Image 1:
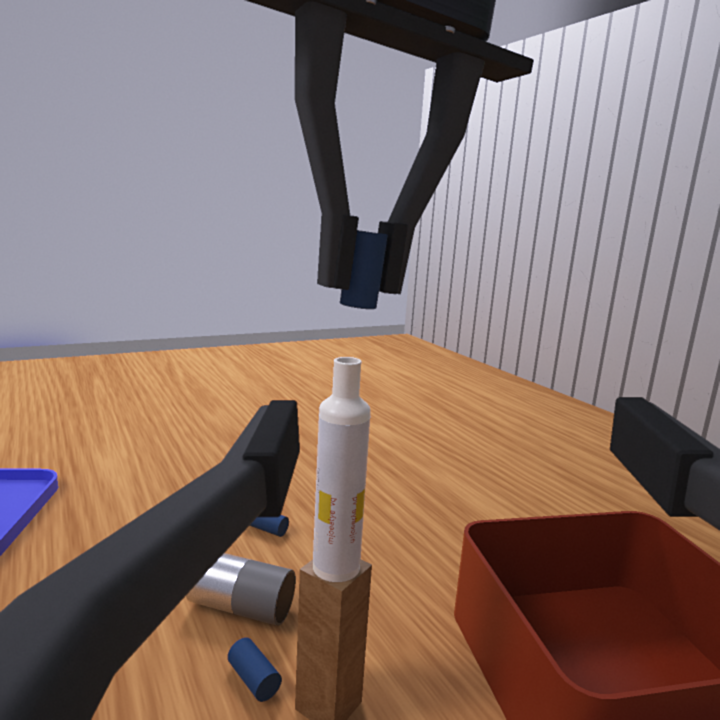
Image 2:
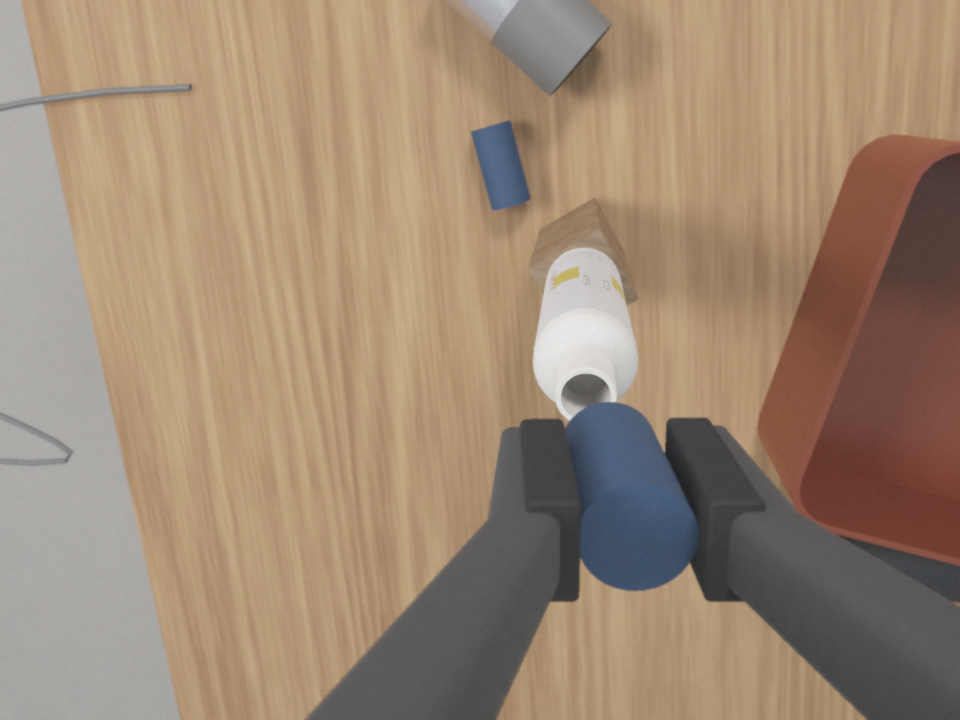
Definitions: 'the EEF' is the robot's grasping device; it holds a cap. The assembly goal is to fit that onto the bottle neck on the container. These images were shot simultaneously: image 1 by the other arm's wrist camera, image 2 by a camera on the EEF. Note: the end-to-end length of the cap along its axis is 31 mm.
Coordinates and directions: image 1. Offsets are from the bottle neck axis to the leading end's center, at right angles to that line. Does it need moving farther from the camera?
No.
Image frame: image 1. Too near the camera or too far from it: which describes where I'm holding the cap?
Too far from it.
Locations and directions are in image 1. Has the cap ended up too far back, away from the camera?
Yes
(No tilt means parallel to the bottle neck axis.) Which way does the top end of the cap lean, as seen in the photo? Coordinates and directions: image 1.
Right
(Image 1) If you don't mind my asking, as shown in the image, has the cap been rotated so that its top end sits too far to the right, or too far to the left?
Its top end sits 5° too far to the right.
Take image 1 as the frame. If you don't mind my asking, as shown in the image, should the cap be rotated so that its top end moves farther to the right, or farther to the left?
Its top end should move 5° farther to the left.
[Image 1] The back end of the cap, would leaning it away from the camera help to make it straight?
No
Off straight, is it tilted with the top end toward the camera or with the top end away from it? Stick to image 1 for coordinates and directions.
Top away
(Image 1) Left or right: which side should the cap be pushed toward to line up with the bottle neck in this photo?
left
